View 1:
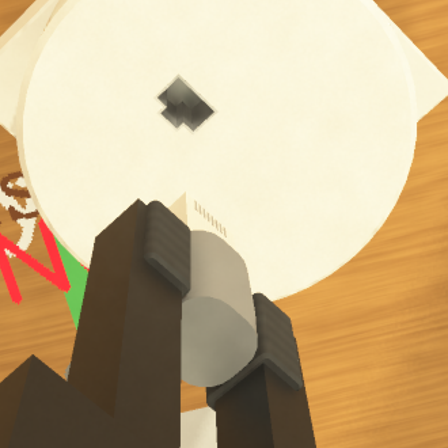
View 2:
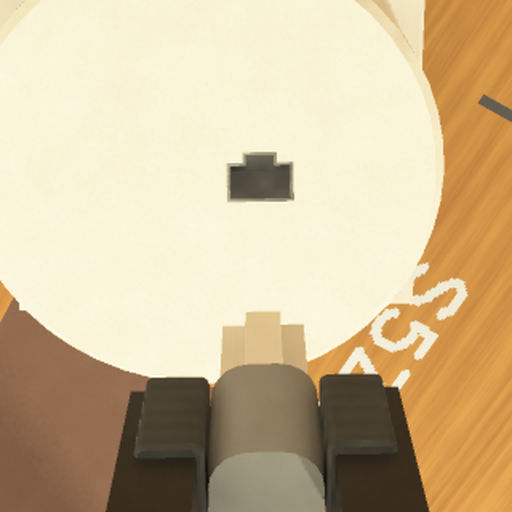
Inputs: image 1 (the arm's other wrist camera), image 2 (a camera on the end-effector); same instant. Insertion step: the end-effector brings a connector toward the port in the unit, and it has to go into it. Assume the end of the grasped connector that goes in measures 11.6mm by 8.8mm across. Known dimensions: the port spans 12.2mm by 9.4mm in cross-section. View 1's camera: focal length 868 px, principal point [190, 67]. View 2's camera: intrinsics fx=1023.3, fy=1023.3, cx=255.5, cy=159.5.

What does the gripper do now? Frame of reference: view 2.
It's lined up and straight, so slide it straight in.

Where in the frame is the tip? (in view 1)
[195, 225]

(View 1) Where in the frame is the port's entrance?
[185, 104]

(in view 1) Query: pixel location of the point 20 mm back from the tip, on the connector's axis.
[200, 289]

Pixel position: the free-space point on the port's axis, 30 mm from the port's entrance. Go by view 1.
[189, 154]

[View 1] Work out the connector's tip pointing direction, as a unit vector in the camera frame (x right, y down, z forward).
[-0.03, -0.30, 0.95]

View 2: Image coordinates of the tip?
[263, 343]

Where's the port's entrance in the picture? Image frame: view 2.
[260, 182]

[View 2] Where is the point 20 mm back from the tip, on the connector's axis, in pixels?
[265, 427]

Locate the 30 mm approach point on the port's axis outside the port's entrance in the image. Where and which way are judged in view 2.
[261, 248]

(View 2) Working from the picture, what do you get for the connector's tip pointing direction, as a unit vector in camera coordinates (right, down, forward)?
[0.00, -0.36, 0.93]

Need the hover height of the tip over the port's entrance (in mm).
61 mm

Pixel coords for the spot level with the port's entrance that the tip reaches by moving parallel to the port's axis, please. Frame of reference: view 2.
[260, 183]

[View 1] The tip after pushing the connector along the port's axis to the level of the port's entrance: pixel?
[186, 104]
